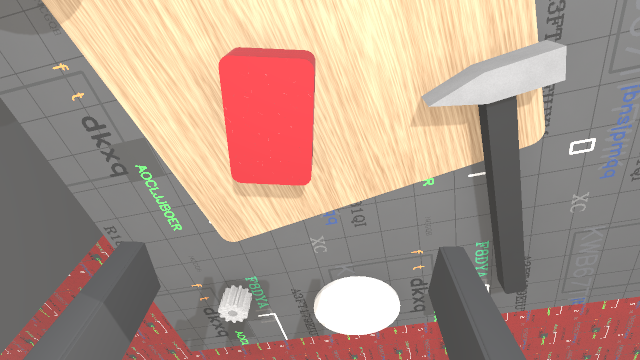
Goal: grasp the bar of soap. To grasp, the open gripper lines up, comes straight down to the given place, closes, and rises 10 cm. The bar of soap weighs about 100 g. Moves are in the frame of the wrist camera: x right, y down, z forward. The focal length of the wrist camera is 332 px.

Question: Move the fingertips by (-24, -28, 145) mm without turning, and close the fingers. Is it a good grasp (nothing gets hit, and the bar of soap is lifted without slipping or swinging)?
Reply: Yes
